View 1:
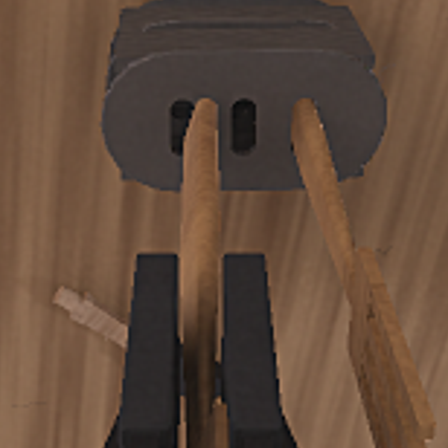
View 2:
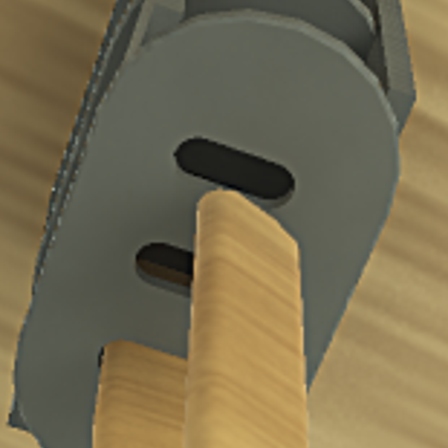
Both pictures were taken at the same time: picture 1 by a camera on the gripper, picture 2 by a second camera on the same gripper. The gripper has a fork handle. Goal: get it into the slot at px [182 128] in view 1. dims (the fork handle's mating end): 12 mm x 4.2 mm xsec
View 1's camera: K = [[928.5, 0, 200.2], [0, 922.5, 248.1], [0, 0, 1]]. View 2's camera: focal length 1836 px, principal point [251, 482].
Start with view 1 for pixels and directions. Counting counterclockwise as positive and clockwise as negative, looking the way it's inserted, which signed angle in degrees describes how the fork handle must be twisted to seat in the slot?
17.7°
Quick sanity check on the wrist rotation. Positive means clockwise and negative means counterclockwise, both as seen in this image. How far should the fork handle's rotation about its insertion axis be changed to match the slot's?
-17.7°
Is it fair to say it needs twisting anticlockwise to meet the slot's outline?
Yes
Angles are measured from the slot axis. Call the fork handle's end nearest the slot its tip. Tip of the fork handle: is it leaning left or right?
Right.
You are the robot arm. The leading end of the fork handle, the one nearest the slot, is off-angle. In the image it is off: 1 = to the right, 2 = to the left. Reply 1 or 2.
1
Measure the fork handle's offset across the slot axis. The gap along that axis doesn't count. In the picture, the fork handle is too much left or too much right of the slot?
Too much right
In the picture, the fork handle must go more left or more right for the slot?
More left
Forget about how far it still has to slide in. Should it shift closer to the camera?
No
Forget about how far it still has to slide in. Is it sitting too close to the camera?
Yes
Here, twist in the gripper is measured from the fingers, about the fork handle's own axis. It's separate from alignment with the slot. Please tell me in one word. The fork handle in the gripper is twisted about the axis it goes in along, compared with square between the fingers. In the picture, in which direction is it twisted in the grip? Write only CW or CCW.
CW
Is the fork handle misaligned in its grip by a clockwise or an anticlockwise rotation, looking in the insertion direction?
Clockwise
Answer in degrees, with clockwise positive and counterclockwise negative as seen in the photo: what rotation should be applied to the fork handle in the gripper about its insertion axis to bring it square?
-17.7°
